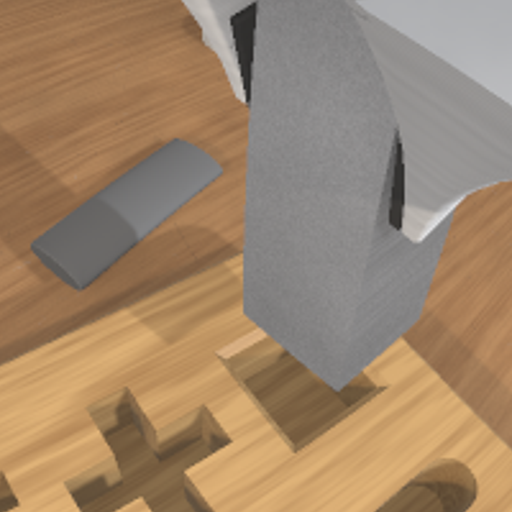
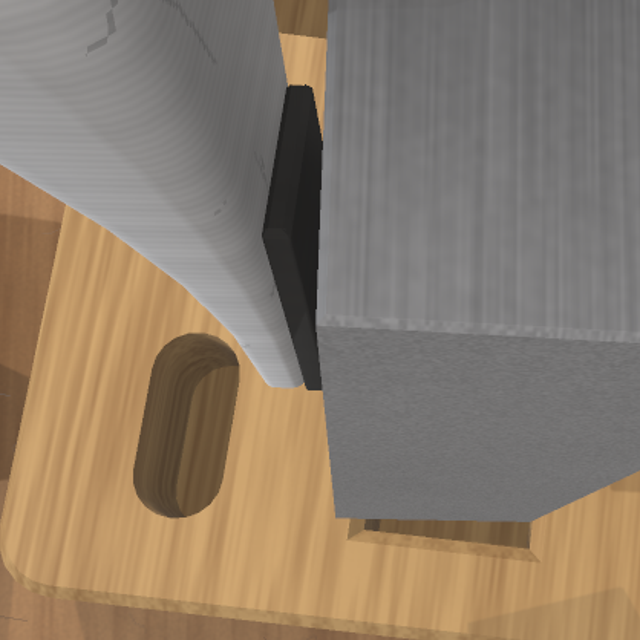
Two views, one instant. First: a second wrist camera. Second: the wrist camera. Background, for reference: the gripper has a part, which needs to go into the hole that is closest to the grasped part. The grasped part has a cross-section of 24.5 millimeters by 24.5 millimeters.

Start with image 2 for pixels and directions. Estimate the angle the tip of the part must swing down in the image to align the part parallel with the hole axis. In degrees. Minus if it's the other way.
0
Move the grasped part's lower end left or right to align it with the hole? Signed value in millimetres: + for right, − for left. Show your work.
Tip at [436, 425], hole at [456, 455]
Gap along the axis ≈ 23.9 mm
Pushed straight in, it lands at [444, 455]
Its miss has a component of 11.8 px left
Scale that way ≈ 6.56 px/mm
Offset = 11.8 / 6.56 = 1.8 mm
Answer: 1.8
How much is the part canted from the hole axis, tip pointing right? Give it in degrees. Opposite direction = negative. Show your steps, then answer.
Tip at [436, 425]
50 mm back along its center line: [493, 309]
If it were straight, that would be at [399, 301]
The difference has a component of 93.7 px right
At about 12.79 px/mm, that's 93.7 / 12.79 = 7.3 mm
Its tail end leans asin(7.3 / 50) = 8° that way, so its tip points left
Answer: -8
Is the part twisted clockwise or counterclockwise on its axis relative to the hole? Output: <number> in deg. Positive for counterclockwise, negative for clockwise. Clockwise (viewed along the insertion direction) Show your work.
Across its tip, its midline runs from [338, 421] to [529, 428]
Matched to the hole, that would run from [339, 410] to [529, 438]
So it's rolled about 6° counterclockwise
Answer: 6
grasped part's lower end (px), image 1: [331, 318]
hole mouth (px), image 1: [303, 370]
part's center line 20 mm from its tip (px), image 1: [345, 243]
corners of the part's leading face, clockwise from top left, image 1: [242, 314], [327, 257], [418, 321], [337, 393]
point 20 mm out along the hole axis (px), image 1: [321, 323]
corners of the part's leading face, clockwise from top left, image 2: [342, 327], [530, 337], [529, 522], [335, 518]
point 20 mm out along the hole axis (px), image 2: [451, 431]
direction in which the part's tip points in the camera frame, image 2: [-0.18, 0.15, 0.97]
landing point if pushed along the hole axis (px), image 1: [309, 375]
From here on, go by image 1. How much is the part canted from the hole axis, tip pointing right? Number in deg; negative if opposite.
7
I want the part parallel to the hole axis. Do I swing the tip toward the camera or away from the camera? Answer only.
away
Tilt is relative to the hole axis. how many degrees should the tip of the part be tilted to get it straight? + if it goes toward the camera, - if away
-4°
